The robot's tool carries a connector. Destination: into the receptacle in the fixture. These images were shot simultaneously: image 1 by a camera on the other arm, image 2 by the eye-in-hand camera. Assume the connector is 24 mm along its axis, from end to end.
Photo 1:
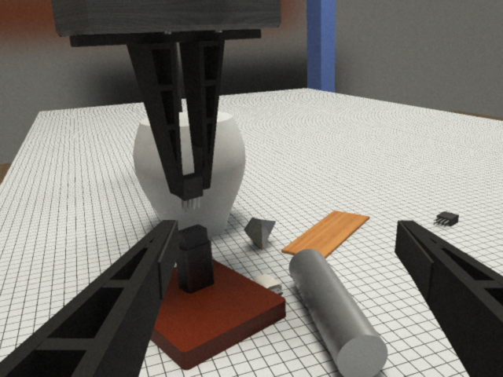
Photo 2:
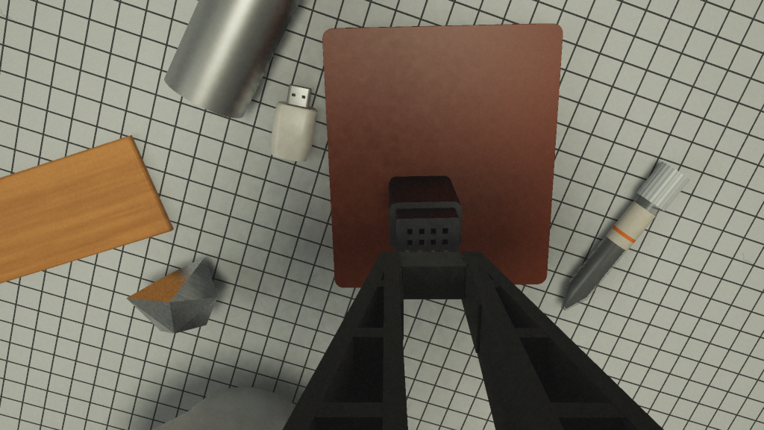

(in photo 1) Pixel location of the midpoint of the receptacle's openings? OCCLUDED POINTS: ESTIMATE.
[191, 229]
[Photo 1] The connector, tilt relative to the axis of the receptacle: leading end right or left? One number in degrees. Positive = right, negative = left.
-4
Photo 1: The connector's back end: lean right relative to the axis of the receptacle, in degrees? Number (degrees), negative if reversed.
4
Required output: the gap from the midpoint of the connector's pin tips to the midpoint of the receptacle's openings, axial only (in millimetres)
15.2
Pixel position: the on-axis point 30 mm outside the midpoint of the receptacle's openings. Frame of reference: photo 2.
[435, 278]
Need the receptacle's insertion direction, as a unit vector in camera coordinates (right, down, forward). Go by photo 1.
[0.05, 0.95, 0.30]
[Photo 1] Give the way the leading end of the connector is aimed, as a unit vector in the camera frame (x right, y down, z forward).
[-0.04, 0.91, 0.41]
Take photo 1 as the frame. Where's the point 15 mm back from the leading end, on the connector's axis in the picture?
[190, 188]
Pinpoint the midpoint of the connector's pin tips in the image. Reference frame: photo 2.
[426, 258]
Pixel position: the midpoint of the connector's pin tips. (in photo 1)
[190, 208]
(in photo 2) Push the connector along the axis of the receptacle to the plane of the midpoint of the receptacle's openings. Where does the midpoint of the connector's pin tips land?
[423, 239]
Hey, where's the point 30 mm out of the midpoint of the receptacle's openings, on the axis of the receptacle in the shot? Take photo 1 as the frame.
[187, 188]
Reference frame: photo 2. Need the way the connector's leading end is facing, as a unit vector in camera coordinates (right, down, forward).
[0.00, -0.16, 0.99]
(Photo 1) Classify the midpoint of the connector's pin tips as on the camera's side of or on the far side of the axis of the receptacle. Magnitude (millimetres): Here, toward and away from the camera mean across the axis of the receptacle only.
1.3 mm to the far side
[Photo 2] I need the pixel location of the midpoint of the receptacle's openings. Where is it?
[427, 237]
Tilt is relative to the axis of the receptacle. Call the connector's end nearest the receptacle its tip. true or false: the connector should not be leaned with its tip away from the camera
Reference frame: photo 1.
true
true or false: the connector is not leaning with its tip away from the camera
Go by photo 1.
false
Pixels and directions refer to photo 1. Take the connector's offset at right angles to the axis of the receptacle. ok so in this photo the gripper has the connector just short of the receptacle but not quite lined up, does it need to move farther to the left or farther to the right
farther to the left
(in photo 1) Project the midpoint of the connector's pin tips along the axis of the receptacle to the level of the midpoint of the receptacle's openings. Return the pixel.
[192, 229]
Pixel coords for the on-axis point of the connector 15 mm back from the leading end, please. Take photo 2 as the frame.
[430, 272]
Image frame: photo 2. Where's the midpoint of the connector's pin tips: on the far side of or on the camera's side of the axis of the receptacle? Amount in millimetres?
0.4 mm to the far side
